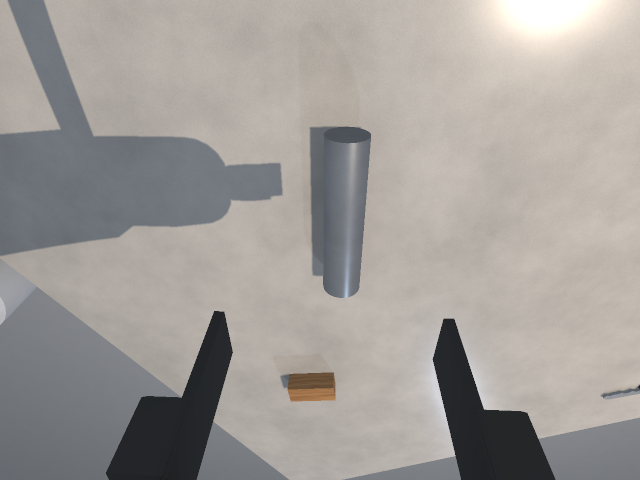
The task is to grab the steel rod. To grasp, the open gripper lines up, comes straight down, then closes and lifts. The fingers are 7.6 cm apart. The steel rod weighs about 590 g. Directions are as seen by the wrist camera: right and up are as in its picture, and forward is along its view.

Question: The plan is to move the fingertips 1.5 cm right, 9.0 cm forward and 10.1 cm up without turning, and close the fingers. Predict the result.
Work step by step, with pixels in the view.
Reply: Open fingertips: (289, 129) and (416, 130)
Their height above the table: 1.1 cm
Way in: clear.
The fingers overlap it by 1.7 cm from their tips.
Width at the pads: 2.8 cm
Once gripped, the pads press on it head-on.
Weight: about 590 g
Center of mass: (343, 219), 5.8 cm horizontally from the middle of where it's gripped
That's more twist than the pads can resist.
Answer: It swings in the fingers, since they grip too far from its center of mass.
